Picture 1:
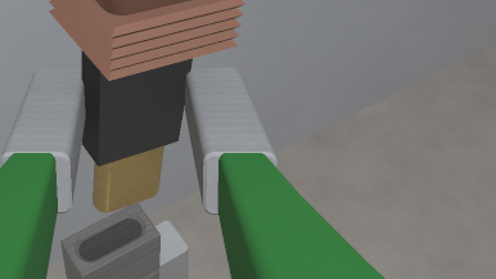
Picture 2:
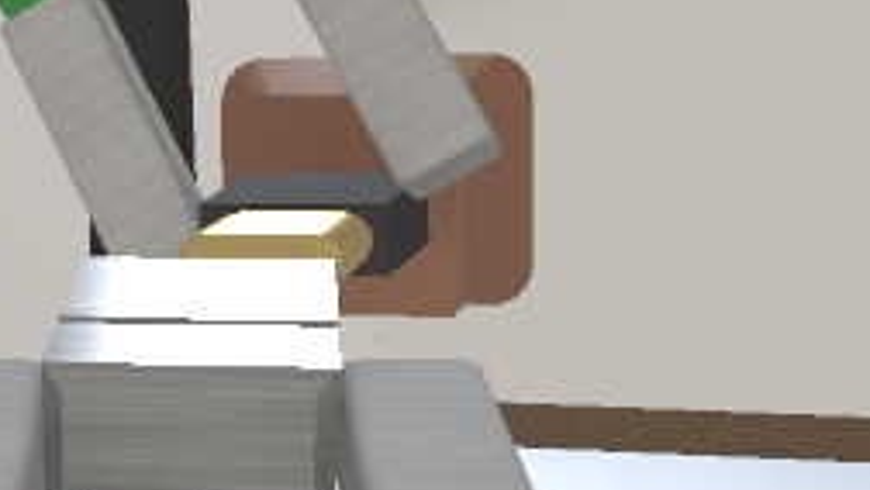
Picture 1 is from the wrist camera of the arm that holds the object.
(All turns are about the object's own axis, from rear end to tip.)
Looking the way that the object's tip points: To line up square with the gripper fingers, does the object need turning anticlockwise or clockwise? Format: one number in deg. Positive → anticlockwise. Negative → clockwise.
-29
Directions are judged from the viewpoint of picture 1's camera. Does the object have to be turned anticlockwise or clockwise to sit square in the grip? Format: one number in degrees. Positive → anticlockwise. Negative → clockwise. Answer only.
-29
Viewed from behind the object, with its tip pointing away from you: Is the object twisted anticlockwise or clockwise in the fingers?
anticlockwise
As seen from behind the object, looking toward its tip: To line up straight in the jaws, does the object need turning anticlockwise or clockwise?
clockwise
